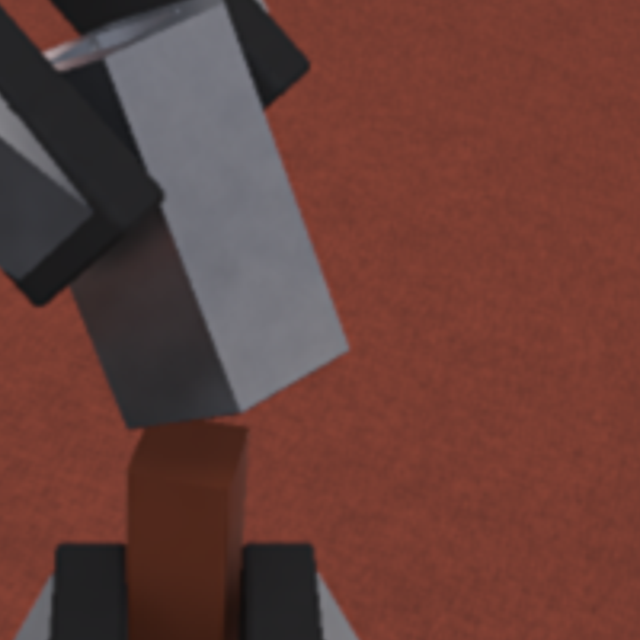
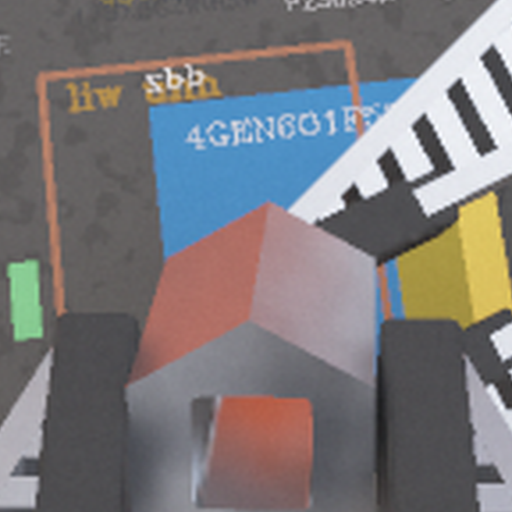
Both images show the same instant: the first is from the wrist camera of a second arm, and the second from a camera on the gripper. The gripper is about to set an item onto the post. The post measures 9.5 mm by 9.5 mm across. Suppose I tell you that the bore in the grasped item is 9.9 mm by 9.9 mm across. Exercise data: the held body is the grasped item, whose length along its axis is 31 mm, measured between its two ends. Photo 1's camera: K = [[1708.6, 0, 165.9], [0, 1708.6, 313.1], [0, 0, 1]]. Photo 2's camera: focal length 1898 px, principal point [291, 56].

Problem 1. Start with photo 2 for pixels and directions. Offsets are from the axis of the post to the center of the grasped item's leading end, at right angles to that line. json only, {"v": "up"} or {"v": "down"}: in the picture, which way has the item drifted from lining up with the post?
{"v": "up"}
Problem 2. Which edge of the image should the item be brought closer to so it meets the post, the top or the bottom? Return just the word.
bottom
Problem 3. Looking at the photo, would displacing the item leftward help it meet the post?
No
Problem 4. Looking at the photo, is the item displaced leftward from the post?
Yes
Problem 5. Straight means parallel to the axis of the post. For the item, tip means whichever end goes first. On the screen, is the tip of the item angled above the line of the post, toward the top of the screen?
Yes
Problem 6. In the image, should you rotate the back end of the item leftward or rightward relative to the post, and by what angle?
Rightward, 4.1°
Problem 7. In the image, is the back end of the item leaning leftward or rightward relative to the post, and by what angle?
Leftward, 4.1°
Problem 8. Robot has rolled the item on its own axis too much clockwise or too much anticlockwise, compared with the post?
clockwise
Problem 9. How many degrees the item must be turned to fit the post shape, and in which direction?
12.7° counterclockwise
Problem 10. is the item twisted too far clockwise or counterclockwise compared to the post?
clockwise
